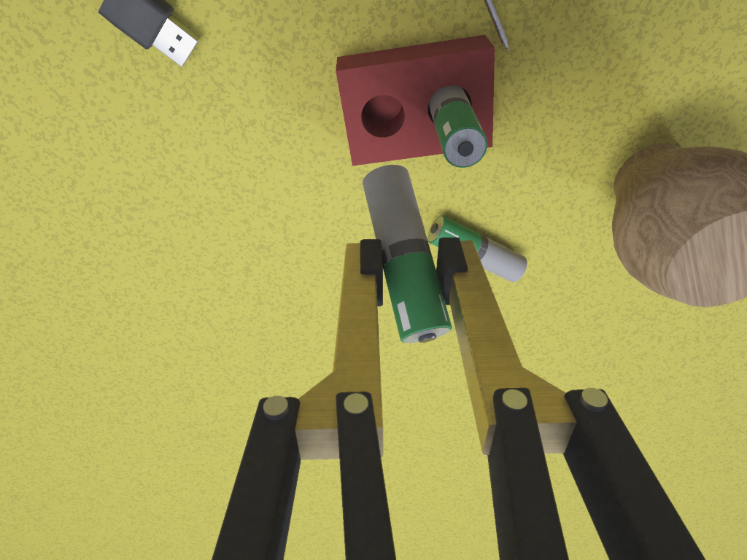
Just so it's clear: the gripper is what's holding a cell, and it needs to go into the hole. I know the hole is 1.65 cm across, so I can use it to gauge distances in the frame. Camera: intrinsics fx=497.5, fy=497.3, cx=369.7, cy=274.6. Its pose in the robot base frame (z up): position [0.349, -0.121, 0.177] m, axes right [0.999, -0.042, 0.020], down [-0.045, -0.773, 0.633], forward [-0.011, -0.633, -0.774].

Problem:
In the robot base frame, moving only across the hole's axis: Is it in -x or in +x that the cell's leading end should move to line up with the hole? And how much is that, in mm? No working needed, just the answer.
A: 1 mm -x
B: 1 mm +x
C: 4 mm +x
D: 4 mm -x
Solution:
B
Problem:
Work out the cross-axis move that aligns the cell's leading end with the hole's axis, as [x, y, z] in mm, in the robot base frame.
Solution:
[1.3, -0.5, 0.0]
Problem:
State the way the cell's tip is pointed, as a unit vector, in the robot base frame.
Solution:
[-0.17, 0.50, -0.85]
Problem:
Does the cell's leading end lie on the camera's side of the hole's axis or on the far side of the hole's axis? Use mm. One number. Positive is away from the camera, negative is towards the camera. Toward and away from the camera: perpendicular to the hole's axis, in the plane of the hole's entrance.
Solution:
-1
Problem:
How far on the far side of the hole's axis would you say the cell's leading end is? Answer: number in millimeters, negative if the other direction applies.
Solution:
-1
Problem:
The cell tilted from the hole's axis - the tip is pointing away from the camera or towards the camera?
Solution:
towards
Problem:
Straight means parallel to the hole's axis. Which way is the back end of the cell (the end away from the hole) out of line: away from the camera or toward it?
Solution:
Away from the camera
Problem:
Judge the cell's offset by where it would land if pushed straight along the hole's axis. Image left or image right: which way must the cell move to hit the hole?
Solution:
Image right
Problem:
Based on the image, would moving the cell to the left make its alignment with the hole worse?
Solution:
Yes
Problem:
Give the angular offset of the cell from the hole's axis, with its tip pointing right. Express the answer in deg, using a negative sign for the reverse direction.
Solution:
-8
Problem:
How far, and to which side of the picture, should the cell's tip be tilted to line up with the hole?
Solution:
8° to the right
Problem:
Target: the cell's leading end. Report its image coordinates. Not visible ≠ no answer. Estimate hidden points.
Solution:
(385, 177)
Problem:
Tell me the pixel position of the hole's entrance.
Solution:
(383, 116)
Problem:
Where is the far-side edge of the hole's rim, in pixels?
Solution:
(384, 137)
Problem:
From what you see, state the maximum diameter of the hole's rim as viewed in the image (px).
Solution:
44 px
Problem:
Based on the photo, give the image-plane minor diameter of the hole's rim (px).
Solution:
42 px
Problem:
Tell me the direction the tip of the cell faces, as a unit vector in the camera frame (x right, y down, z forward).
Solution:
[-0.21, -0.92, 0.34]
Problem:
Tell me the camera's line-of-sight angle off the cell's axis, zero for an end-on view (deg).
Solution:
60°
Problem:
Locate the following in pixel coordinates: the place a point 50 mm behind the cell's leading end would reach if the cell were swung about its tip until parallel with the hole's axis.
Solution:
(394, 284)
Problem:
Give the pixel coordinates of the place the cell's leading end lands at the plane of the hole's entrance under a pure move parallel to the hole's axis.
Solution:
(379, 115)
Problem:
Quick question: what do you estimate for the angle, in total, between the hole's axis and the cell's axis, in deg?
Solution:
32°
